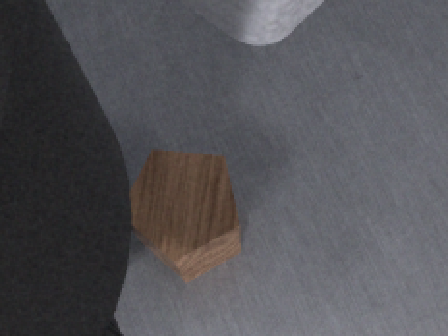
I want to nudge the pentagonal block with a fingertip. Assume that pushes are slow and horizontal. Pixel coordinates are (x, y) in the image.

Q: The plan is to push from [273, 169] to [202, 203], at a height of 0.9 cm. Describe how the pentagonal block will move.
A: It slides, and turns counterclockwise by about 35° (seen from above).
